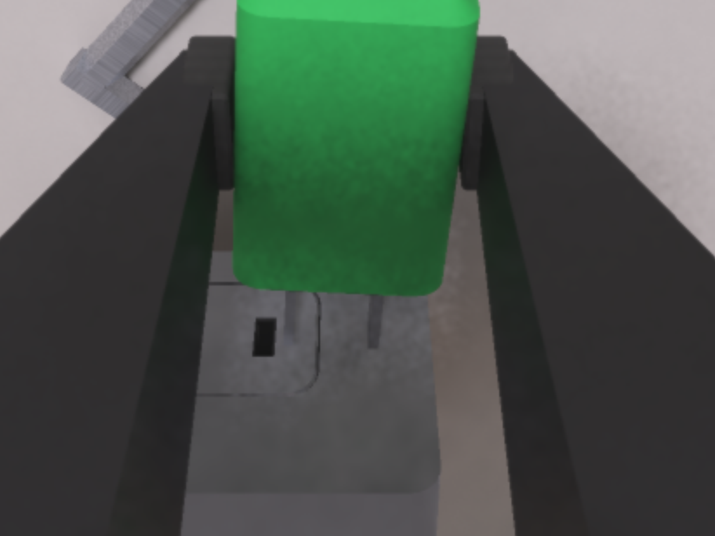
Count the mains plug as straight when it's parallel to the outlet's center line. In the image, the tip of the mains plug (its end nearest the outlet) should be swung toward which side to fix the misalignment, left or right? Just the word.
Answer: right
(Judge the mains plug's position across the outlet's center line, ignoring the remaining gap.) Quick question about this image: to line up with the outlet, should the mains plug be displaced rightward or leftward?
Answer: It should be displaced leftward.
